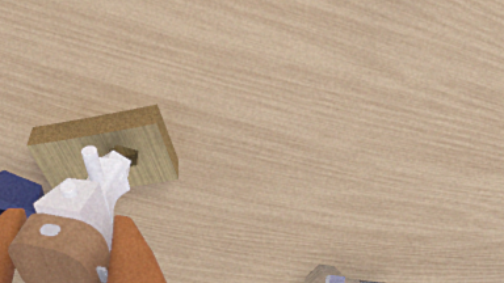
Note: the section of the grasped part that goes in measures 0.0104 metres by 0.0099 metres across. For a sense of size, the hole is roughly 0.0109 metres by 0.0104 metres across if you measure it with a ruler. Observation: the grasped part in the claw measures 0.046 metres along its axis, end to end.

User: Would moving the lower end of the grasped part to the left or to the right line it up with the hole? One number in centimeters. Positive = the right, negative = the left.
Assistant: 0.2
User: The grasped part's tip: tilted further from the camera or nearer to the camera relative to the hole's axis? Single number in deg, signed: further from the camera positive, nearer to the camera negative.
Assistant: 2
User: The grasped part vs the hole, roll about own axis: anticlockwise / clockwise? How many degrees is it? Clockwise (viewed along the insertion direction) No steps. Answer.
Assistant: 7° clockwise
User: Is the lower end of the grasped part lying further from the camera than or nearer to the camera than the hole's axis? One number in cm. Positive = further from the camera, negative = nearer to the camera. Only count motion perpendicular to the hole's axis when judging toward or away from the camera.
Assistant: 0.0
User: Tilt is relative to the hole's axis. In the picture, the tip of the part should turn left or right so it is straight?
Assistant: left
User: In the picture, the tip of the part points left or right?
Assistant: right
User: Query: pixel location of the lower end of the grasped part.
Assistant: [116, 163]
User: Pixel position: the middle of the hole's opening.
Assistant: [122, 157]
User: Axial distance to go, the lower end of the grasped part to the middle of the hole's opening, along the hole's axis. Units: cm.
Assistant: 0.2 cm
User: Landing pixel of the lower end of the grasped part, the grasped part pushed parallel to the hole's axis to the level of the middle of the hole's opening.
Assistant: [117, 157]
